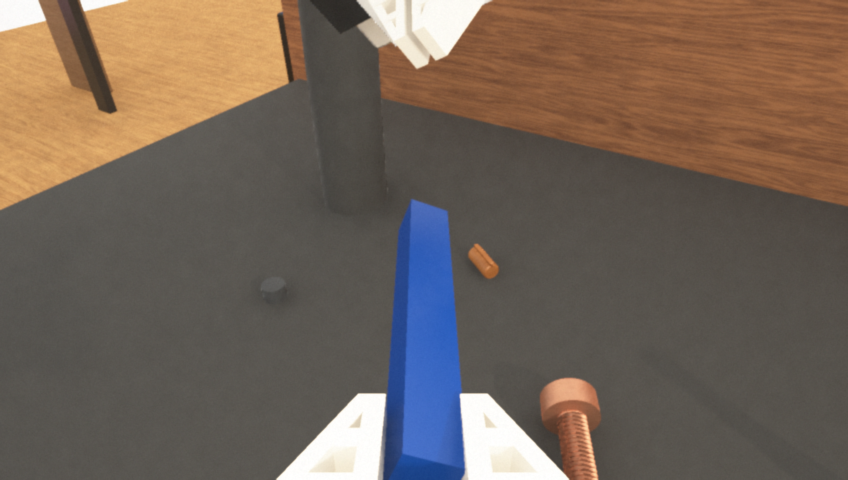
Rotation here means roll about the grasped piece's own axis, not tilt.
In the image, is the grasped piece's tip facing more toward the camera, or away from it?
away

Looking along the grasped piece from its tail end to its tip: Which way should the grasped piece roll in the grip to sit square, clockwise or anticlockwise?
anticlockwise

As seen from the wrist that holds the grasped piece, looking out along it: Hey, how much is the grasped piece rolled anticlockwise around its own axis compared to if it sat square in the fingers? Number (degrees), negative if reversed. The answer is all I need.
-21

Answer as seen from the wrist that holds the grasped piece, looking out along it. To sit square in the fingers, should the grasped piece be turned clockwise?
no
